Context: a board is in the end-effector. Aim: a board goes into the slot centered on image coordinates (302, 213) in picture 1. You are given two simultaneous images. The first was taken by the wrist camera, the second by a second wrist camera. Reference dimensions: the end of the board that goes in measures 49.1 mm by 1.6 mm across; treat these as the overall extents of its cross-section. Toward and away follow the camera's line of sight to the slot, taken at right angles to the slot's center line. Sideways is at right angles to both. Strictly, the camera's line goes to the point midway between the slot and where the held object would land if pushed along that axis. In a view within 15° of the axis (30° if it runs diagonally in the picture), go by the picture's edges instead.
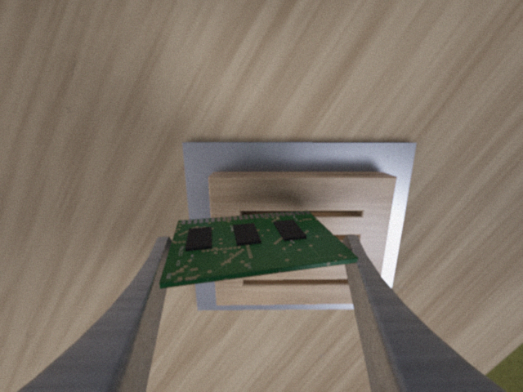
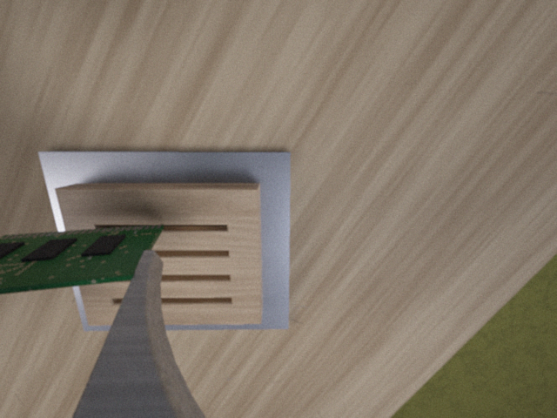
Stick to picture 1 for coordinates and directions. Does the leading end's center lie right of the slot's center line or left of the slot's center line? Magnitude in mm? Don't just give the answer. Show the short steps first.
Leading end at (246, 216), slot at (302, 213)
Gap along the axis ≈ 7.1 mm
Pushed straight in, it lands at (247, 210)
Its miss has a component of 53.0 px left
Scale that way ≈ 2.44 px/mm
Offset = 53.0 / 2.44 = 21.7 mm
Answer: Left, 21.7 mm
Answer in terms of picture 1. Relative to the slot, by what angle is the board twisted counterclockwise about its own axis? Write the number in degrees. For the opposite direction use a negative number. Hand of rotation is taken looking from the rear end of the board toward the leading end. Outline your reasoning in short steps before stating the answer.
Across its leading end, its midline runs from (180, 222) to (306, 212)
Matched to the slot, that would run from (180, 222) to (306, 212)
So it's rolled about 0°
Answer: 0
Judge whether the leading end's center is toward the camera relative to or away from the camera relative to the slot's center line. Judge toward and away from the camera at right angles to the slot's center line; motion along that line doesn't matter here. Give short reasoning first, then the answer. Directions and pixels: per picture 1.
Picture 1: leading end at (246, 216), slot at (302, 213)
Picture 2: leading end at (89, 231), slot at (162, 228)
Let g be the gap along the axis, d the offset away from picture 1's camera, and s the offset to the right in picture 1
s ≈ -21.7 mm
In picture 1 it looks -7.6 mm out along the axis: 0.38 g + 0.89 d + 0.27 s = -7.6
In picture 2 it looks -14.6 mm across the axis (down is positive): 0.89 d + 0.47 s = -14.6
Solving: g = 7.0 mm, d = -4.9 mm
Answer: Toward
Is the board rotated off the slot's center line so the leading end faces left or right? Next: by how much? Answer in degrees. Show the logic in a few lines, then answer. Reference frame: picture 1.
Leading end at (246, 216)
30 mm back along its center line: (263, 260)
If it were straight, that would be at (239, 258)
The difference has a component of 22.3 px right
At about 3.83 px/mm, that's 22.3 / 3.83 = 5.8 mm
Its rear end leans asin(5.8 / 30) = 11° that way, so its leading end points left
Answer: Left, 11 deg
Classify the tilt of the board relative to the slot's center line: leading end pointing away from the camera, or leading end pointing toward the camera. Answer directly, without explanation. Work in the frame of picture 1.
Toward
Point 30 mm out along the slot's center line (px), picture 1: (318, 249)
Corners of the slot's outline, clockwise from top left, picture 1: (241, 211), (362, 210), (362, 216), (241, 216)
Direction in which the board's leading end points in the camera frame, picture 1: [-0.22, -0.31, 0.93]
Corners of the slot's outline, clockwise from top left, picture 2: (95, 225), (226, 224), (227, 231), (97, 231)
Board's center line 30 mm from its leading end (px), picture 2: (30, 277)
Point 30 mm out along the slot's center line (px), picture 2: (113, 266)
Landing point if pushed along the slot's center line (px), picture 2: (103, 224)
